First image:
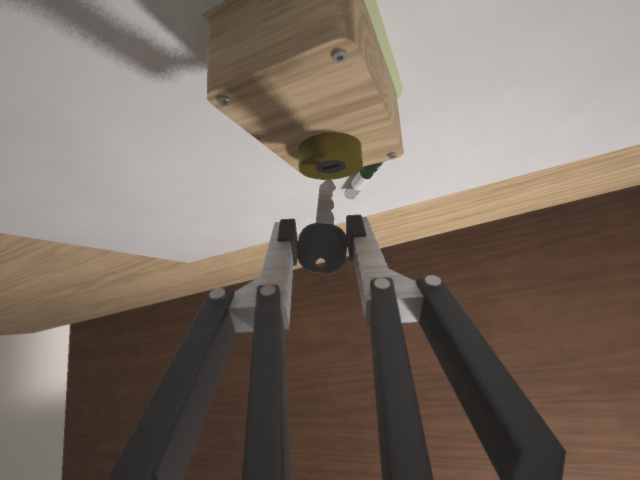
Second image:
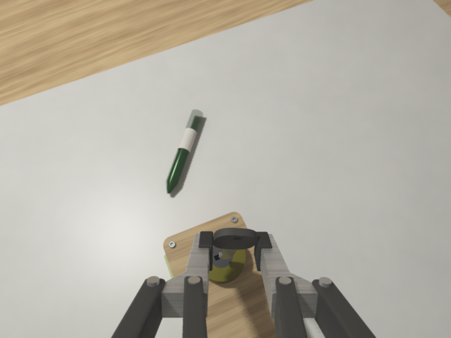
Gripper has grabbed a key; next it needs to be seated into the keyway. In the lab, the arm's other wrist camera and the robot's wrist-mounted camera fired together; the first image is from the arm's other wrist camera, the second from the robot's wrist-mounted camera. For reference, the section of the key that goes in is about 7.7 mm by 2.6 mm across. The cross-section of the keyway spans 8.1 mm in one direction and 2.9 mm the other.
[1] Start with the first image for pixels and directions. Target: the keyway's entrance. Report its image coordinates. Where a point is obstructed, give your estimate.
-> (330, 167)
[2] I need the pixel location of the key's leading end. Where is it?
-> (329, 180)
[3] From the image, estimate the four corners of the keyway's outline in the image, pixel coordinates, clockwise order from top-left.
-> (321, 167), (338, 163), (340, 166), (323, 170)
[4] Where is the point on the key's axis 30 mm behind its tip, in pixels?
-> (322, 249)
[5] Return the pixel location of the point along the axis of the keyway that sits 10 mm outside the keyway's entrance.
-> (332, 188)
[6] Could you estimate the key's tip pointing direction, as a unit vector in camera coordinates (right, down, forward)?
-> [0.10, -0.98, 0.17]
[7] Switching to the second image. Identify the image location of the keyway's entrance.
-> (221, 255)
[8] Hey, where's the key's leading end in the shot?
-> (223, 256)
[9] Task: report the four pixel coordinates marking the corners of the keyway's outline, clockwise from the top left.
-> (213, 256), (226, 250), (228, 255), (215, 260)
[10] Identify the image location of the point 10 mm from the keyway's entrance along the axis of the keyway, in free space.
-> (221, 251)
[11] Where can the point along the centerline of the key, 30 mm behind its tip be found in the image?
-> (234, 238)
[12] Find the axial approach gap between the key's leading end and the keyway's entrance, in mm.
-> 7.5 mm
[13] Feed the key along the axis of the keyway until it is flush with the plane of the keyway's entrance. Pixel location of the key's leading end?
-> (223, 260)
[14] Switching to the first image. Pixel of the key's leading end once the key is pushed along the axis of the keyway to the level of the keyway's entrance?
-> (328, 164)
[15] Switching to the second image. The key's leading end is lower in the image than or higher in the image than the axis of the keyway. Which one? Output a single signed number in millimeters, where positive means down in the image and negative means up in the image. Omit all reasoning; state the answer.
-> 2.4
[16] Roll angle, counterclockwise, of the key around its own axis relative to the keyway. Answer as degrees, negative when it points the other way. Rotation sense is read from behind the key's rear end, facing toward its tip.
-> -23
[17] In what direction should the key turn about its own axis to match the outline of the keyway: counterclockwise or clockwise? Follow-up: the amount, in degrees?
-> counterclockwise, 23°
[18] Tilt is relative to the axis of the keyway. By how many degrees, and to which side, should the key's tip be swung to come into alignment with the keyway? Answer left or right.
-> 9 degrees, right
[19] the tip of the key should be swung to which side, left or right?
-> right
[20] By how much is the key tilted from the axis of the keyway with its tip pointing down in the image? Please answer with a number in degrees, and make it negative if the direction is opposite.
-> 3
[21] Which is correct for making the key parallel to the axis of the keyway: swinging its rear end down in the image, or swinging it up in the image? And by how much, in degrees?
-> down, 3°
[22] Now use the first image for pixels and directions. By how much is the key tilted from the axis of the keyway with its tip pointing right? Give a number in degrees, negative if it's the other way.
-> 9
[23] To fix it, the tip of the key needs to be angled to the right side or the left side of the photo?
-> It needs to be angled to the left side.
